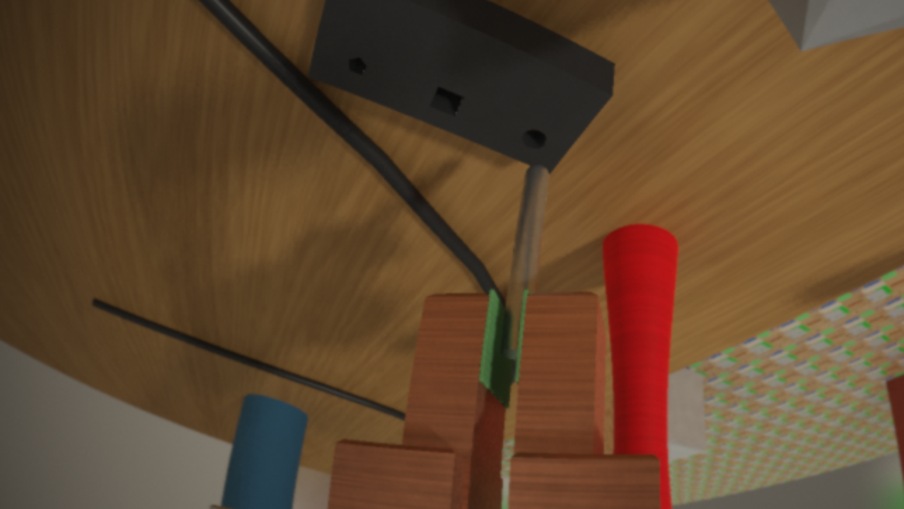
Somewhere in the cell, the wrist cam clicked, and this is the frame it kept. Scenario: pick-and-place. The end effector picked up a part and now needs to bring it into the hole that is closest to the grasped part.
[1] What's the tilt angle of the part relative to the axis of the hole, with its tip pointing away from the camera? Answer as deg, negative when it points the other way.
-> -5
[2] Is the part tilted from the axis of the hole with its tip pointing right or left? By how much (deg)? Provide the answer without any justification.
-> Left, 1°
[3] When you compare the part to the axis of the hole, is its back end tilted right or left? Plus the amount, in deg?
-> Right, 1°
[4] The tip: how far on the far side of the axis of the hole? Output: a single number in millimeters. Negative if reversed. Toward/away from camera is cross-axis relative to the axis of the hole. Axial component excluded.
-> -1.0
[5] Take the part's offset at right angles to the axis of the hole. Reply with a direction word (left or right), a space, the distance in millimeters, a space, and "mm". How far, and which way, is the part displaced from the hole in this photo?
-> right 2.3 mm
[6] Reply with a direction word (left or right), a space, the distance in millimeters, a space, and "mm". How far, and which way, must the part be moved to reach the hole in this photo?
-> left 2.3 mm
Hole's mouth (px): x=534, y=139
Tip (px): x=538, y=167
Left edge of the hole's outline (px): x=521, y=137
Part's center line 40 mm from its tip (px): x=519, y=316
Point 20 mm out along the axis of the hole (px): x=523, y=195
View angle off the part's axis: 51°
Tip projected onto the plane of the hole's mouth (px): x=543, y=138
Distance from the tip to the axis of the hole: 2.6 mm
